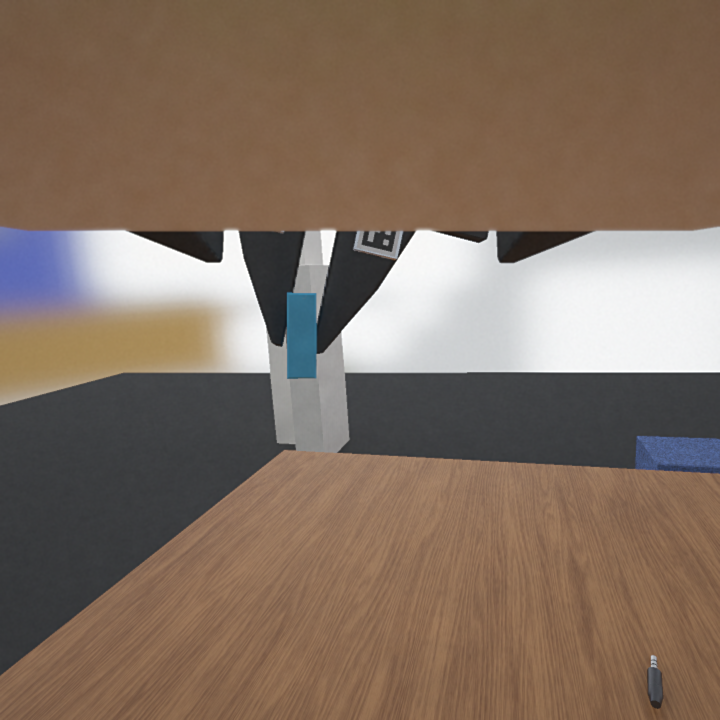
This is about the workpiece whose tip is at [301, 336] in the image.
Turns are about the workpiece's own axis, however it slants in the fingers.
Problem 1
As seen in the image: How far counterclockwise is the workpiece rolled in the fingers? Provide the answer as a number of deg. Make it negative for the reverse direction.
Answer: +11
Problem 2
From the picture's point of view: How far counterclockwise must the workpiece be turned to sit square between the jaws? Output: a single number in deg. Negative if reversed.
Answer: -11
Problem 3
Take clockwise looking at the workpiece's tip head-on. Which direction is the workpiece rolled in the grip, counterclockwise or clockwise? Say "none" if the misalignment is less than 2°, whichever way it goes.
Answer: counterclockwise
